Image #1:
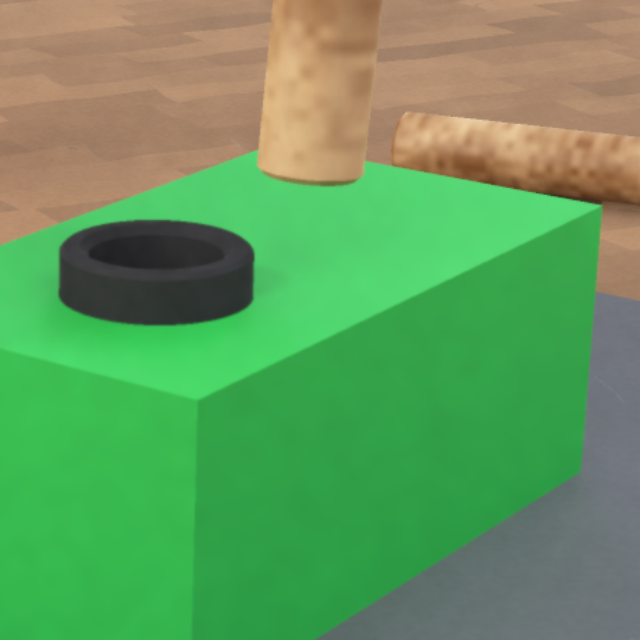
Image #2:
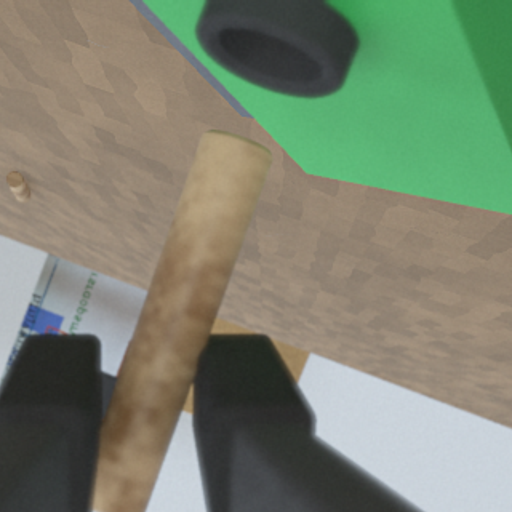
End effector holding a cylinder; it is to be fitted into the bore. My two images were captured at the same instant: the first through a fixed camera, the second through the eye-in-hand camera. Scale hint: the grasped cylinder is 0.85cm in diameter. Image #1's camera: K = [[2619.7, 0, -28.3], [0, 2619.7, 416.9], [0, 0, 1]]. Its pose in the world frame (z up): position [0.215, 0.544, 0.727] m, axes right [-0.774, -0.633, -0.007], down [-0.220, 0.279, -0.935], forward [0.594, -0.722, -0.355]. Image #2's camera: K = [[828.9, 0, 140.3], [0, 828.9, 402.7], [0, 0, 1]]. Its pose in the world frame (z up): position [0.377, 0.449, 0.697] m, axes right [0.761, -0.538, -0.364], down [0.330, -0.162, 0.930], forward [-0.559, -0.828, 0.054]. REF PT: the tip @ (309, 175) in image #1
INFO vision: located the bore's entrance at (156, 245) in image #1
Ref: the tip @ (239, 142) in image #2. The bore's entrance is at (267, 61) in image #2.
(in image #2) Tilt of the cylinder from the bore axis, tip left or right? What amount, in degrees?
left, 1.9°
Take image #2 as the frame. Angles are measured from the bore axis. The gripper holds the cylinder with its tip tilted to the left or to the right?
The tip is tilted to the left.
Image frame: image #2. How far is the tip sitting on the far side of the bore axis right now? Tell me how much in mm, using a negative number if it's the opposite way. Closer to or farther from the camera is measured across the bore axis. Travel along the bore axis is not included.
13.0
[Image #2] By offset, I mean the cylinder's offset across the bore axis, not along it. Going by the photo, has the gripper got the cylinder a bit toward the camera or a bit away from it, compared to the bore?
A bit away from the camera, 13.0 mm.
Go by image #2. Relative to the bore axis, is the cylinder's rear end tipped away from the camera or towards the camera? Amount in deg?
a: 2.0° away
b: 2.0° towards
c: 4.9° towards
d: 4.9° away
d
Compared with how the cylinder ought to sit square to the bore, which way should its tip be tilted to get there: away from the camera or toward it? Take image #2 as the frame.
Away from the camera
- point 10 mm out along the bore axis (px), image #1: (158, 122)
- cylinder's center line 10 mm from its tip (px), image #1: (322, 51)
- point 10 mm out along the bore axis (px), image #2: (229, 159)
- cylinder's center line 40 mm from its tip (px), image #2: (123, 468)
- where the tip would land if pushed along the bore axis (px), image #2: (254, 104)
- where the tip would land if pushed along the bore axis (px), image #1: (307, 230)
